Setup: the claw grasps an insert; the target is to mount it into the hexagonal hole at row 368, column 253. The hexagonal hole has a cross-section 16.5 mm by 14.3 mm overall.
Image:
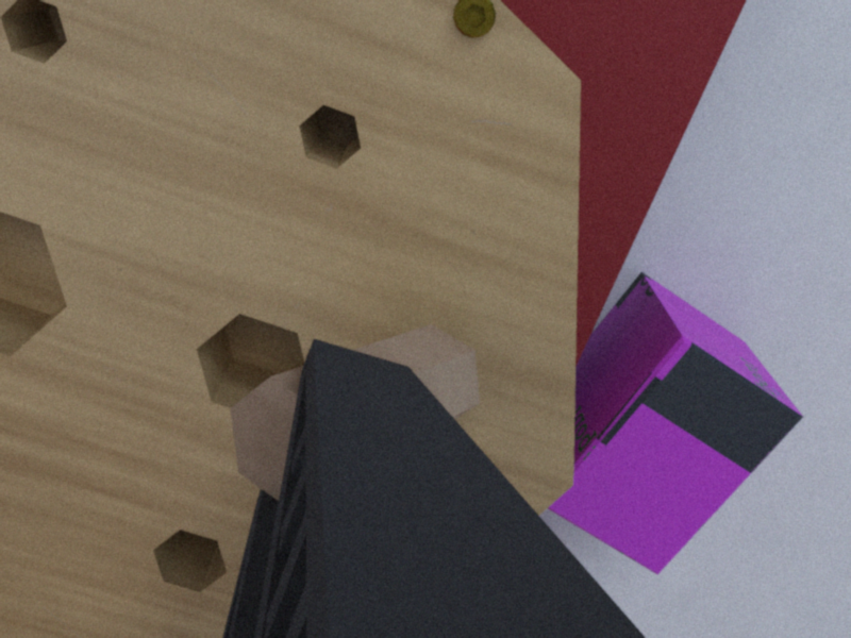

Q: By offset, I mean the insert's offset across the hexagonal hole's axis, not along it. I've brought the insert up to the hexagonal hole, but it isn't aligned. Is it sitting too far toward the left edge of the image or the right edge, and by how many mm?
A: The right edge, 24.6 mm

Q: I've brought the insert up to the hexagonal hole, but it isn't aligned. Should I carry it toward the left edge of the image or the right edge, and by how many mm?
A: The left edge, 24.6 mm

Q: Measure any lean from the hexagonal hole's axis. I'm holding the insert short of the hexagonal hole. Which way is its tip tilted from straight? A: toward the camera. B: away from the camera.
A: B

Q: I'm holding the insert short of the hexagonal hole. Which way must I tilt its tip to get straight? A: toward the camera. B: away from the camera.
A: A

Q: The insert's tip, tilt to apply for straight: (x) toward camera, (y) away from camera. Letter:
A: x

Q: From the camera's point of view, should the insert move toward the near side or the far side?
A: Toward the far side.

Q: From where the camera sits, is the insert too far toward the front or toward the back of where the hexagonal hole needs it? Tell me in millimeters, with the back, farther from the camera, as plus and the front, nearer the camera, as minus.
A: -6.1 mm

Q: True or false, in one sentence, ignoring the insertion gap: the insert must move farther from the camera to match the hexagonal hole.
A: True, it must move farther from the camera.

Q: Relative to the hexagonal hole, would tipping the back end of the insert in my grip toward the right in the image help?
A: Yes

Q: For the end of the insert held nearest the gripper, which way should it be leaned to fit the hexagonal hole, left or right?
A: right
